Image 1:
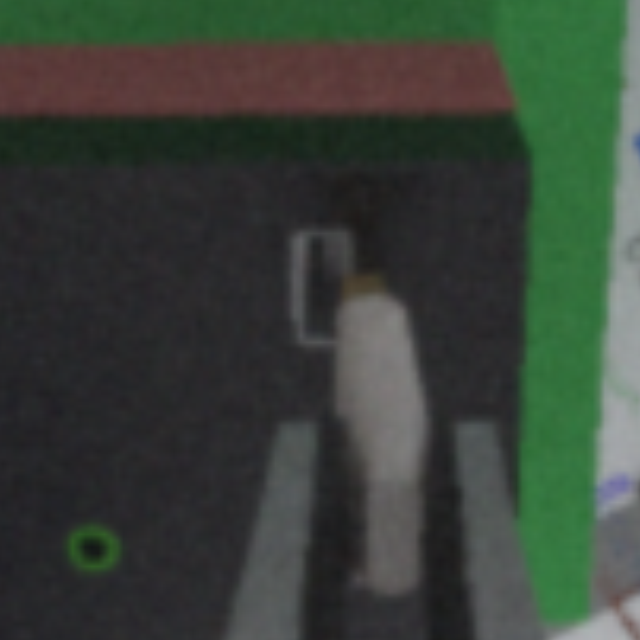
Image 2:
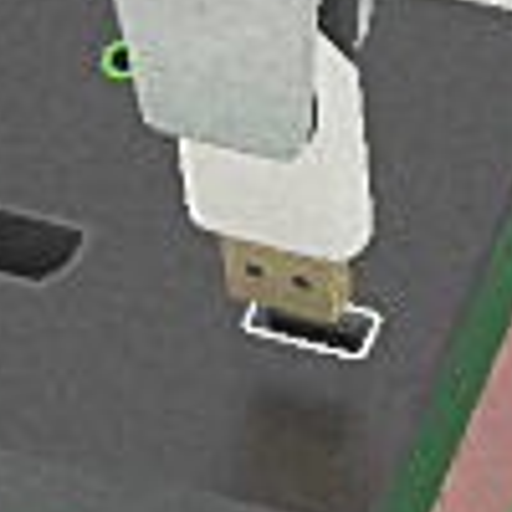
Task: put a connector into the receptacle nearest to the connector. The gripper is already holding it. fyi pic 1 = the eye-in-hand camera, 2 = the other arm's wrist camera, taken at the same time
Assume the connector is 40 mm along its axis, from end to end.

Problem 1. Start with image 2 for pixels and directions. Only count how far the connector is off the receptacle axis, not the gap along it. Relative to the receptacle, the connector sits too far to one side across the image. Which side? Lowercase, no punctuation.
left

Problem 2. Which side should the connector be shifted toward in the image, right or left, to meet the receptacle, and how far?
Right, 2 mm

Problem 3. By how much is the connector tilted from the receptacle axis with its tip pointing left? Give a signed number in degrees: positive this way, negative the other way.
-1

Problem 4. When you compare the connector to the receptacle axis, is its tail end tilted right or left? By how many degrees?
Left, 1 degree

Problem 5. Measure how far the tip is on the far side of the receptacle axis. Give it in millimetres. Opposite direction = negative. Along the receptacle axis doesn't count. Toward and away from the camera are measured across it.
-4

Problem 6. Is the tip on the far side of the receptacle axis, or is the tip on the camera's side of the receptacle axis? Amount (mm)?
Camera's side, 4 mm
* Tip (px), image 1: [362, 325]
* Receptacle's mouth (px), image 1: [323, 288]
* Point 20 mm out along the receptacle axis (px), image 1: [323, 370]
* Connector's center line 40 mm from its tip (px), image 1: [393, 533]
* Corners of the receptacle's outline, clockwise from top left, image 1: [299, 237], [345, 237], [346, 338], [301, 338]
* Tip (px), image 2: [290, 294]
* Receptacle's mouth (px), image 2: [312, 321]
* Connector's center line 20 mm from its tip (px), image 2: [274, 168]
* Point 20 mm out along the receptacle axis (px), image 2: [300, 194]
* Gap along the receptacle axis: 9 mm
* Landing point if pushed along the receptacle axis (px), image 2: [295, 353]
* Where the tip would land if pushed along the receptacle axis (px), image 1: [361, 288]
